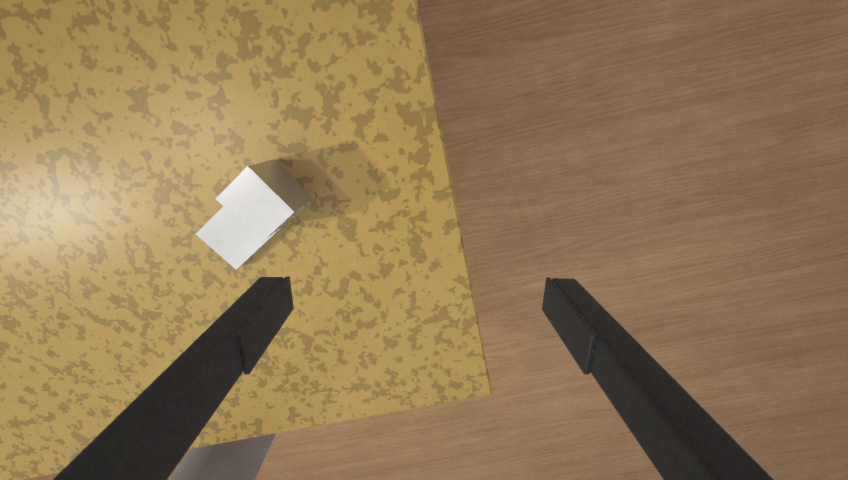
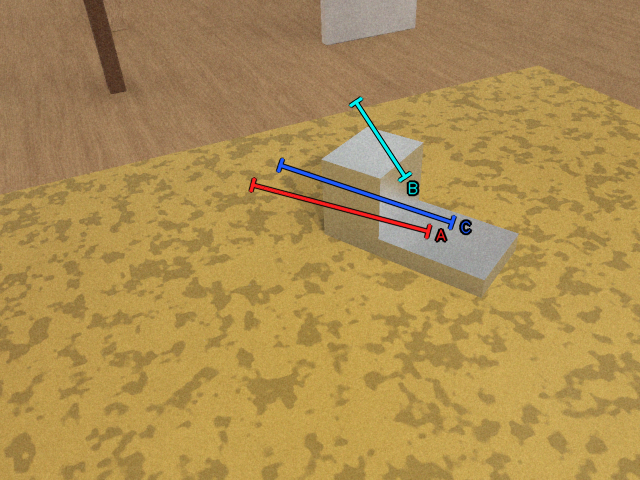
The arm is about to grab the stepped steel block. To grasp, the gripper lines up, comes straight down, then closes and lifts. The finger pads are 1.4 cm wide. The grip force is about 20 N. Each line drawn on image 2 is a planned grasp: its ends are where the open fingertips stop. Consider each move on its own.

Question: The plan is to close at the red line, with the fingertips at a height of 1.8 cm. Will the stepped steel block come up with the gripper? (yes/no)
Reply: yes

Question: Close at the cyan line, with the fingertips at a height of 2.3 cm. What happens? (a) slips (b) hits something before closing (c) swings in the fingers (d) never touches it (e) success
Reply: b
